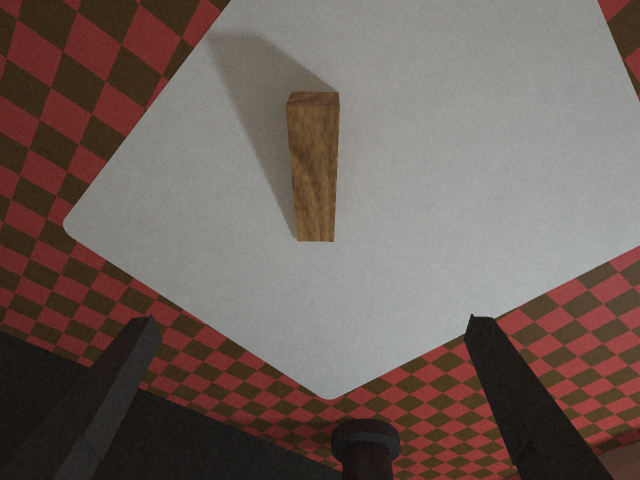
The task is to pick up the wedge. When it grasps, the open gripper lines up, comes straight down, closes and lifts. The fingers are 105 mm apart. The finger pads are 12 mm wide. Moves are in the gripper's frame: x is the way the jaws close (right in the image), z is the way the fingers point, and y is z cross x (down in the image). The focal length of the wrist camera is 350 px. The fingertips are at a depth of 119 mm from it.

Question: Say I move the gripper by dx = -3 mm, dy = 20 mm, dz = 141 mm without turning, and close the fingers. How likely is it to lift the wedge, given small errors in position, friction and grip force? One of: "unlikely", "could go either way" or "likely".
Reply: could go either way

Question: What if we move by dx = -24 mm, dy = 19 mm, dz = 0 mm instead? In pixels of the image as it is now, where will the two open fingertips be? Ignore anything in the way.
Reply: (110, 362) and (390, 363)

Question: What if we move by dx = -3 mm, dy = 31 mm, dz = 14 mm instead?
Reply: (184, 351) and (432, 351)

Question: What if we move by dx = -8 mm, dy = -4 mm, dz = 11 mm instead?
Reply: (145, 296) and (434, 295)

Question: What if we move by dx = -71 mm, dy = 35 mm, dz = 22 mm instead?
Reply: (47, 342) and (274, 342)
